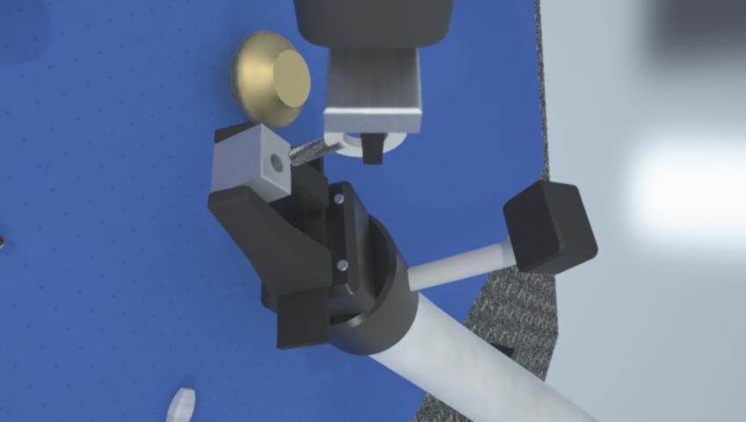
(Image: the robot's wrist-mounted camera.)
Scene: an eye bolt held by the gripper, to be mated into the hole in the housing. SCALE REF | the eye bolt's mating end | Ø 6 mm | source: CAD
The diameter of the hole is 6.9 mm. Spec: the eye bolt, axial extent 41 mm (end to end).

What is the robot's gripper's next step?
It's lined up and straight, so push it straight in.

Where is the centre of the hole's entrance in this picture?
(277, 162)

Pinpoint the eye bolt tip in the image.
(292, 158)

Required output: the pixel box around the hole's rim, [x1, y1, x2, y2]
[271, 153, 283, 172]

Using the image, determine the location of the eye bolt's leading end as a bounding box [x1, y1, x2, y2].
[287, 149, 297, 166]

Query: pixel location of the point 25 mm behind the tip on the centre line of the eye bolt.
(356, 134)

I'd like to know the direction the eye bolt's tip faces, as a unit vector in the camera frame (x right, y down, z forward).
[-0.88, 0.27, 0.39]

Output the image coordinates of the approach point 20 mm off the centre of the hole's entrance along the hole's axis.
(326, 143)

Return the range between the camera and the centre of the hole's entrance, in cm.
16.9 cm

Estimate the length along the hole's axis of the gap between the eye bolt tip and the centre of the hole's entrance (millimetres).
6.2 mm

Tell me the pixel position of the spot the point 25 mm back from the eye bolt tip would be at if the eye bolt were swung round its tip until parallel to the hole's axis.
(355, 132)

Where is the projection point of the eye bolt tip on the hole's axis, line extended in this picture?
(292, 157)

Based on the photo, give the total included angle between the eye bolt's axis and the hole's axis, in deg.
1 deg
